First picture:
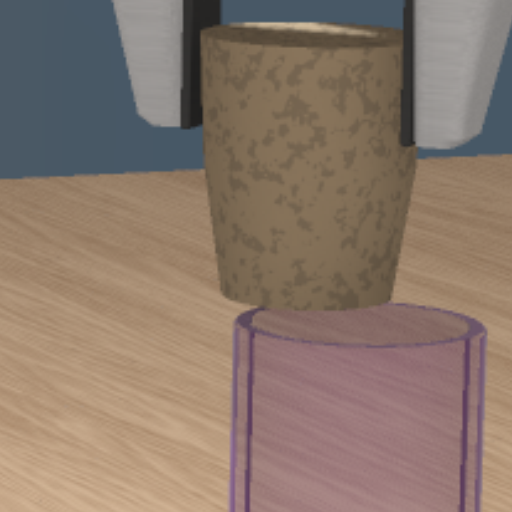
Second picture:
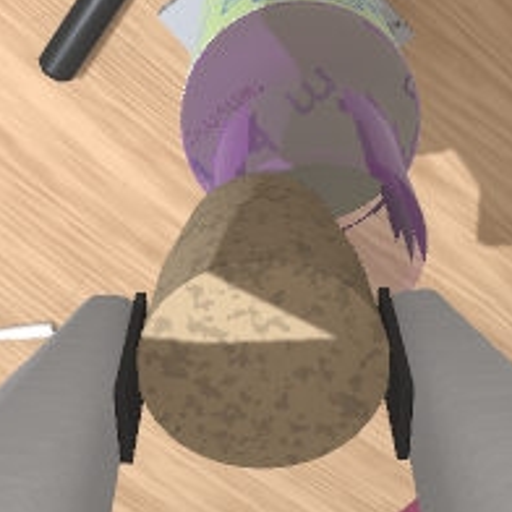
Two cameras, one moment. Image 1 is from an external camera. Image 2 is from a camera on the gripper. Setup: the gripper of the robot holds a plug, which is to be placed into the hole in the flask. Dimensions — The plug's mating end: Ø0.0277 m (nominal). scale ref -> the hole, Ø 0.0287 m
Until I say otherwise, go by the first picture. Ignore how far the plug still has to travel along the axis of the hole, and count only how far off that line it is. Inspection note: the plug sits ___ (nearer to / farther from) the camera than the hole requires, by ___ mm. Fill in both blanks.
Farther from, 6 mm

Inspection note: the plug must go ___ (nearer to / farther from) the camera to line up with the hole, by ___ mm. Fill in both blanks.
Nearer to, 6 mm
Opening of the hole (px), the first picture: [360, 323]
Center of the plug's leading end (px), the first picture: [306, 294]
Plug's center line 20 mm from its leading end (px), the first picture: [310, 142]
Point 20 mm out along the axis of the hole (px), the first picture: [364, 169]
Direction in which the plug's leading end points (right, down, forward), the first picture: [-0.02, 0.99, 0.13]
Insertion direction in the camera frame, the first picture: [-0.02, 0.99, 0.13]
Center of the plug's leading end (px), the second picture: [261, 243]
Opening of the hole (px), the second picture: [319, 251]
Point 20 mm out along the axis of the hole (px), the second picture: [328, 318]
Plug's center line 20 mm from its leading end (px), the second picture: [262, 311]
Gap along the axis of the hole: 2 mm
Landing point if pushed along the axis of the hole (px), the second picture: [261, 236]
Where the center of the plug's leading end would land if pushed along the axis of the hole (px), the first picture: [305, 313]
